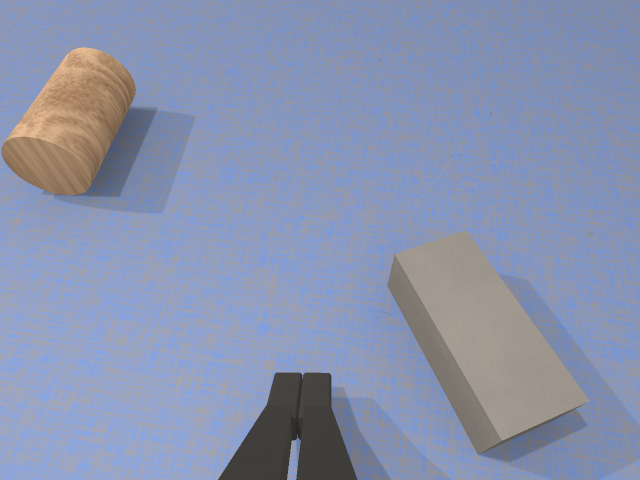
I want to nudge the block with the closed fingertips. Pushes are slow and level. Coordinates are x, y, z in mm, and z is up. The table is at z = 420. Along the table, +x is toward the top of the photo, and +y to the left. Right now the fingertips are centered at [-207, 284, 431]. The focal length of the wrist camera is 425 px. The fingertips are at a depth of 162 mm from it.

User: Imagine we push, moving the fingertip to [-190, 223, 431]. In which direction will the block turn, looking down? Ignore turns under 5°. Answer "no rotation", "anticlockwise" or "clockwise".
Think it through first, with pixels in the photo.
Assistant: The push goes from [302, 383] to [456, 339].
In the photo, it goes mostly right.
The center of mass is at [471, 333].
The push's line passes through the center of mass.
Pushing right, through the center of mass, slides it with almost no turn.
Answer: no rotation

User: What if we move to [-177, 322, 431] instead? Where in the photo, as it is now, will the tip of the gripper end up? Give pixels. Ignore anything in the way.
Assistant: [216, 310]

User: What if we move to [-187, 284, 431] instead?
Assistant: [304, 332]

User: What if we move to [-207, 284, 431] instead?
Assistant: [302, 382]
